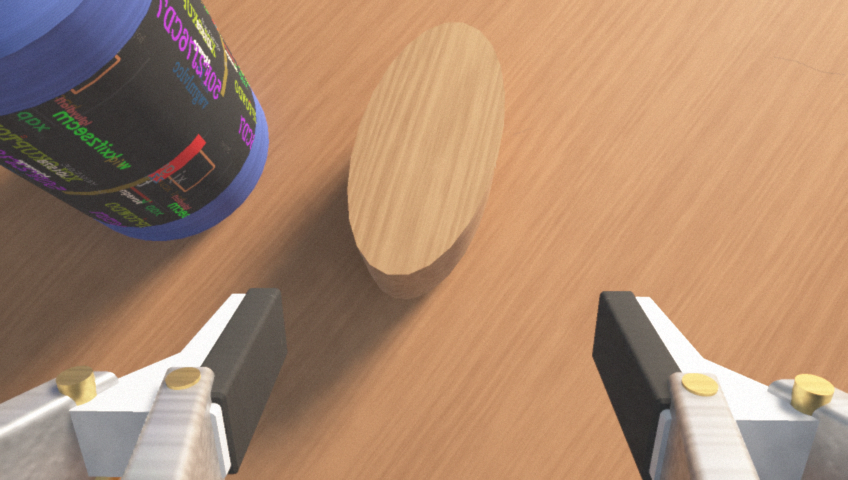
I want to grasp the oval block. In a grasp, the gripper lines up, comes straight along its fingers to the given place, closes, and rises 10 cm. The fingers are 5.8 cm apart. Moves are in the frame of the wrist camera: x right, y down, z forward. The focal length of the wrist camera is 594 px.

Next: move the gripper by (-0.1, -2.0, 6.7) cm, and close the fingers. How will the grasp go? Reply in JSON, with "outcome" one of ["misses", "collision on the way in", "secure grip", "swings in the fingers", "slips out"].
{"outcome": "secure grip"}
